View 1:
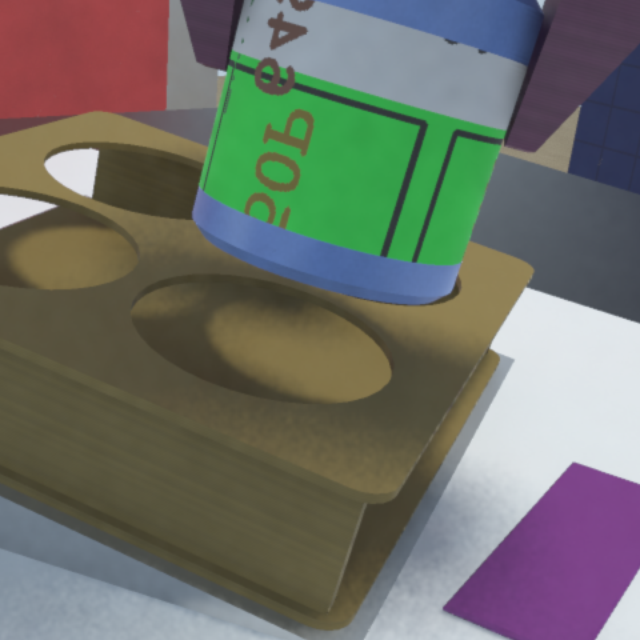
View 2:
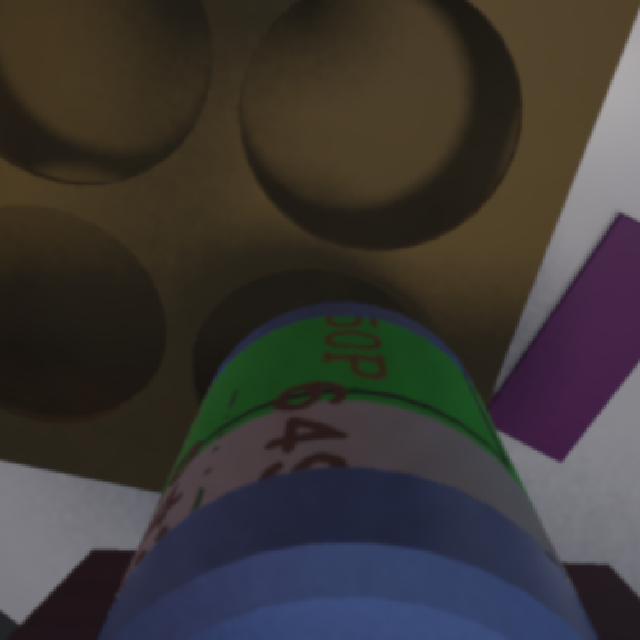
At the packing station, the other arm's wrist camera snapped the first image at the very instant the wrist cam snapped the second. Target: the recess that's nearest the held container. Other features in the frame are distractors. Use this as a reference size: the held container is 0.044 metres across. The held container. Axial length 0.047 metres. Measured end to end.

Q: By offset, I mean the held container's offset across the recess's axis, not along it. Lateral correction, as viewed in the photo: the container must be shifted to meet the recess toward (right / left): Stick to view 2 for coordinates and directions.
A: Left

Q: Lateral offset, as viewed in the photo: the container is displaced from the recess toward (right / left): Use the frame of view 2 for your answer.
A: Right

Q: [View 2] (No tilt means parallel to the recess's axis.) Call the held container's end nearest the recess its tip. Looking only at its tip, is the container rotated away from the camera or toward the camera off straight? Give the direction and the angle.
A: Away from the camera, 10°

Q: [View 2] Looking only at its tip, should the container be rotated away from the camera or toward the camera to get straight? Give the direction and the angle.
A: Toward the camera, 10°

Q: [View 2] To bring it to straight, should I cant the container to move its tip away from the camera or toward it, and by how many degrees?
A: Tip toward the camera, 10°

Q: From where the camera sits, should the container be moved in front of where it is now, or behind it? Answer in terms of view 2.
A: behind
